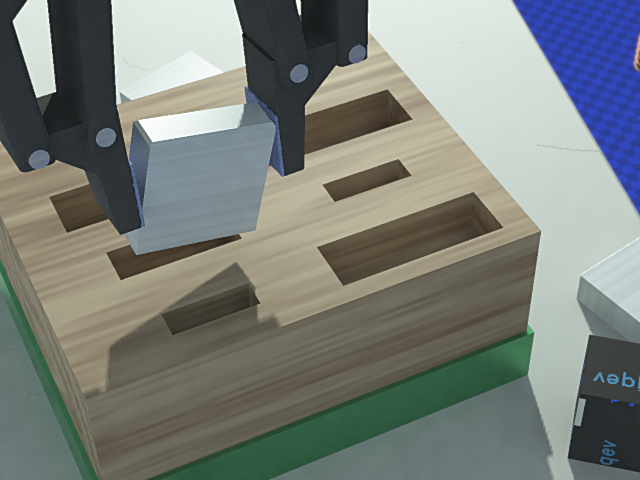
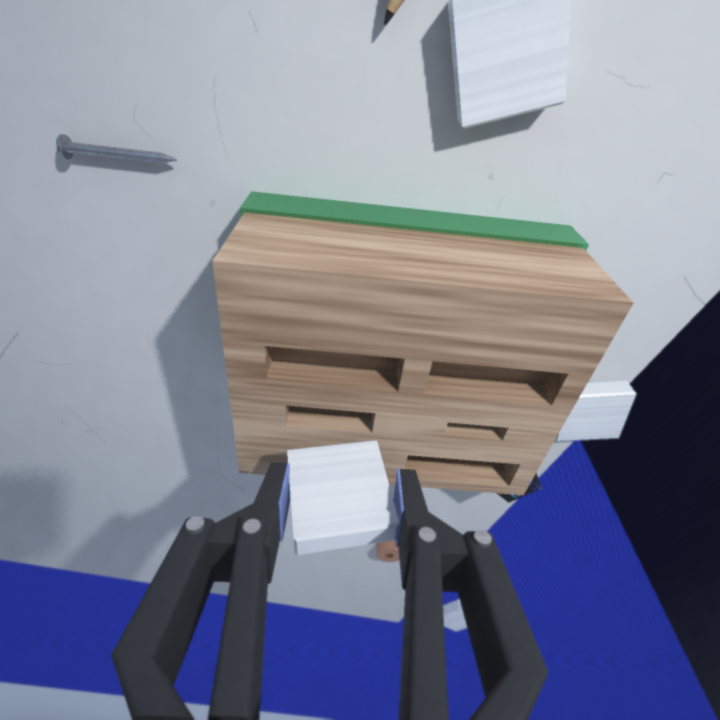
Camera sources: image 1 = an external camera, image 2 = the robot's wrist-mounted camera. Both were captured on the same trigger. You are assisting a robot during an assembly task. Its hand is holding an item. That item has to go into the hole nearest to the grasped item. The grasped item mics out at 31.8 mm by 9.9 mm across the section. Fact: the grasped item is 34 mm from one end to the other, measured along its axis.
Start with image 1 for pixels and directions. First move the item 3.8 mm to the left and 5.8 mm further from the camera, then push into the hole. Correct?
Not yet. Swing the item's tail end 12 deg to the left and 3 deg nearer to the camera, pivoting on its leading end. Roll it 2 deg clockwise, as seen from its tail end. Then make that move, and slide it straight in.

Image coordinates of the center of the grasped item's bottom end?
[188, 232]

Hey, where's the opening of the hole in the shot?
[174, 245]

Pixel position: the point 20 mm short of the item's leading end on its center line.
[198, 167]

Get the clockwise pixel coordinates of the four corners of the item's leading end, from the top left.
[124, 232], [236, 210], [250, 231], [137, 254]

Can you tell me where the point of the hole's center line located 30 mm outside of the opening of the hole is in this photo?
[163, 156]

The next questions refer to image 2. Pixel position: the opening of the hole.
[330, 419]

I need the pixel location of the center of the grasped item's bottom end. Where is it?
[332, 452]

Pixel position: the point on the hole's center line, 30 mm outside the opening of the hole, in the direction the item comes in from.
[322, 489]

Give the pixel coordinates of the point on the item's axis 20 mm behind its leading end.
[340, 501]

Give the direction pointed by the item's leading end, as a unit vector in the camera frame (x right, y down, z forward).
[-0.18, -0.64, 0.75]

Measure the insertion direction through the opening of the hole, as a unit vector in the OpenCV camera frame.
[0.02, -0.62, 0.78]

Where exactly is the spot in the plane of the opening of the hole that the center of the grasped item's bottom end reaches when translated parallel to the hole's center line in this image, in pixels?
[334, 432]

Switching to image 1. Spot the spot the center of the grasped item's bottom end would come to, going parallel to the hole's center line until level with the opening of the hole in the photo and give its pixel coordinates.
[191, 259]
